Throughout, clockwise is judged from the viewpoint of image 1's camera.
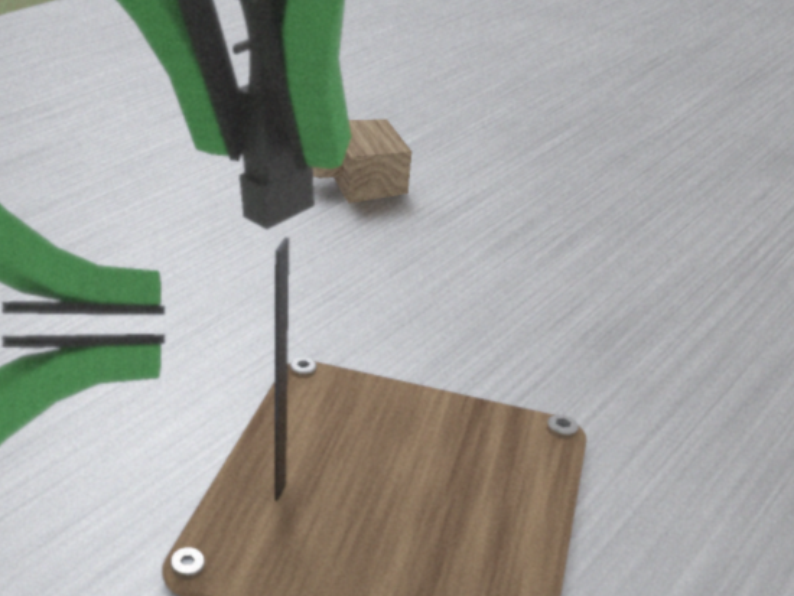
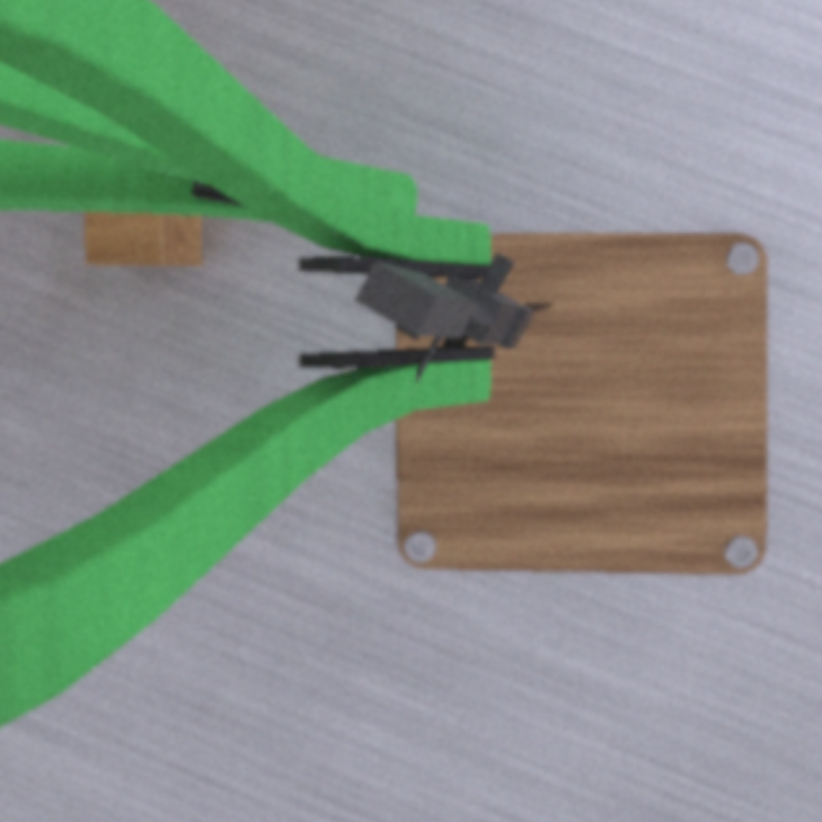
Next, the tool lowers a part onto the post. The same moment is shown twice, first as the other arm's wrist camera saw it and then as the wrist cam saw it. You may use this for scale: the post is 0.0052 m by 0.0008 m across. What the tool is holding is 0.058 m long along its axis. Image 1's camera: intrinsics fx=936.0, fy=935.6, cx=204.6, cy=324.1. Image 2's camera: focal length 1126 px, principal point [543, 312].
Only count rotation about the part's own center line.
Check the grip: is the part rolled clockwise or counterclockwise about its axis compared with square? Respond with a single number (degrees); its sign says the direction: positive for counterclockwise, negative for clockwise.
-29

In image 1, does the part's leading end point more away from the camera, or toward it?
Away

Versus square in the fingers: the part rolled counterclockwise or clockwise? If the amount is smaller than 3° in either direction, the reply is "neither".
Clockwise
